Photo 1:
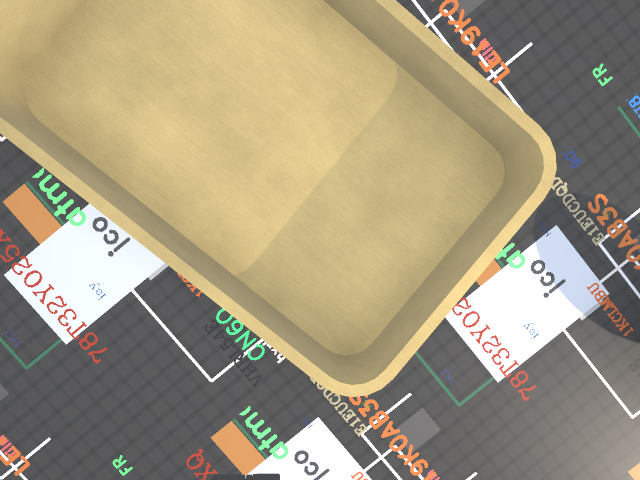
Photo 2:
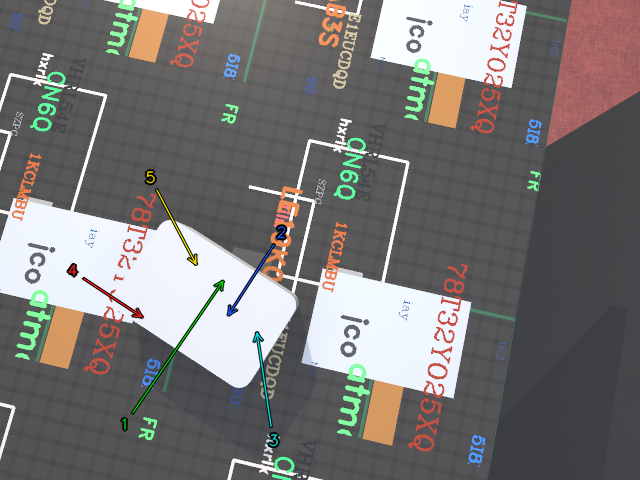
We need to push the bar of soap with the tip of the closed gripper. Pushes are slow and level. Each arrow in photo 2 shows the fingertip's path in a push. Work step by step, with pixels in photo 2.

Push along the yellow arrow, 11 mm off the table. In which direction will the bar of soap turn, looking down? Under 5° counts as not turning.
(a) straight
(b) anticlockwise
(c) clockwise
Center of mass: (210, 301)
Path: (156, 189) to (195, 263)
Looking along the push, its line passes 2 mm left of the center of mass.
That leaves almost no lever to turn it.
Answer: a
